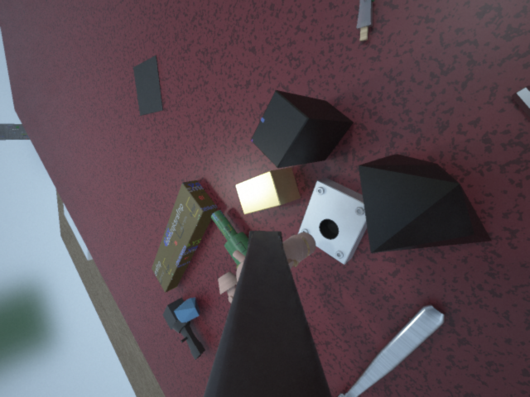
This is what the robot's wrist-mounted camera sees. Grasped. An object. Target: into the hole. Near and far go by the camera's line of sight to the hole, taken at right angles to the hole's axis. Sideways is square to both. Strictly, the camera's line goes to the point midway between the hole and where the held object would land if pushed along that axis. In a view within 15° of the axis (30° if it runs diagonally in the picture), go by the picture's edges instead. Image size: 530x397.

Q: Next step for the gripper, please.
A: It's lined up and straight, so guide it straight in.
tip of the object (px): (306, 242)
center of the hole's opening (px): (328, 229)
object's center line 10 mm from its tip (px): (296, 248)
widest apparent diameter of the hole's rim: 21 px
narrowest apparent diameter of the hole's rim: 17 px
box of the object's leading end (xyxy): [297, 232, 316, 253]
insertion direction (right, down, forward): [0.65, -0.19, 0.74]
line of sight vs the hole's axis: 32°
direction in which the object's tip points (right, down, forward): [0.65, -0.19, 0.74]
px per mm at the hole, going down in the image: 1.5
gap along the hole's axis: 28.8 mm
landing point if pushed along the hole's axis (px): (328, 229)
